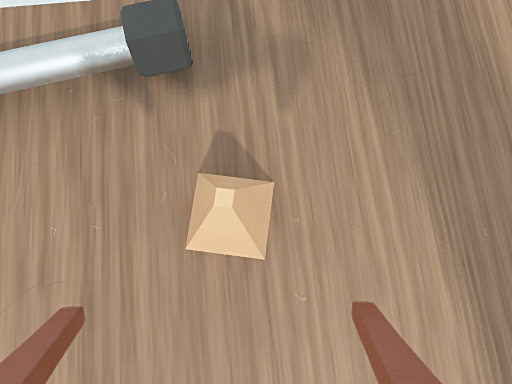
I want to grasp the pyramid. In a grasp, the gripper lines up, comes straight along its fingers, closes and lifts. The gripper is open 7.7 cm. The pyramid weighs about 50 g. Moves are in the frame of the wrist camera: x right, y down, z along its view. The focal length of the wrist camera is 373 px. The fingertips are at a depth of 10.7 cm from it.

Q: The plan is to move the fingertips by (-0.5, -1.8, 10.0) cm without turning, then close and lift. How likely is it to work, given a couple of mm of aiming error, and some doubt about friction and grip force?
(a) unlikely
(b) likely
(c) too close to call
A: c
